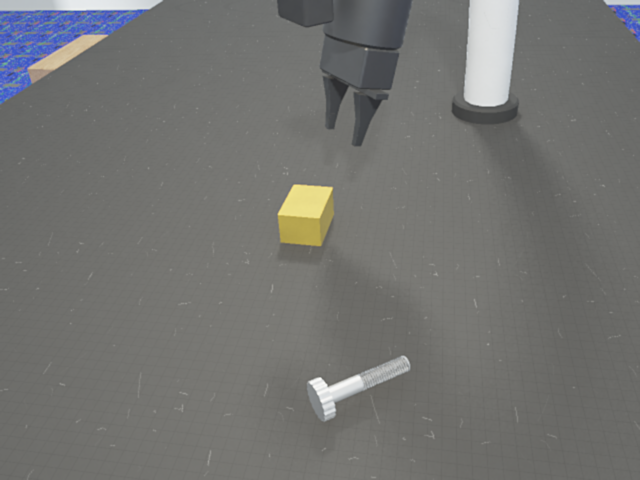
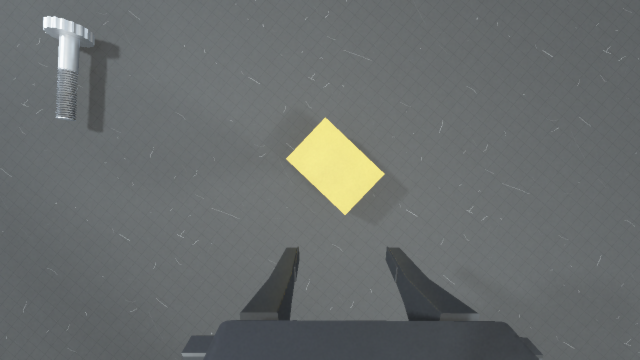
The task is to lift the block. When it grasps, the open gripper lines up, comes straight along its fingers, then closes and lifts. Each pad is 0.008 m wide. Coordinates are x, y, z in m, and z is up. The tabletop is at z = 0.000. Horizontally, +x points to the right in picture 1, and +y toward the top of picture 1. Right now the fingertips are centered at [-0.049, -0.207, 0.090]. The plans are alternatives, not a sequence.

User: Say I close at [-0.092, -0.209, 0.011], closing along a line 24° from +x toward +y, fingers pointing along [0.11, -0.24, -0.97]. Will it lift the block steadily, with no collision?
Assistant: No.

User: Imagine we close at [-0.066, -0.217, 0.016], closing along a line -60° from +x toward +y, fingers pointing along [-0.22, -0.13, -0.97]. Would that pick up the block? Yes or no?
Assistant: No
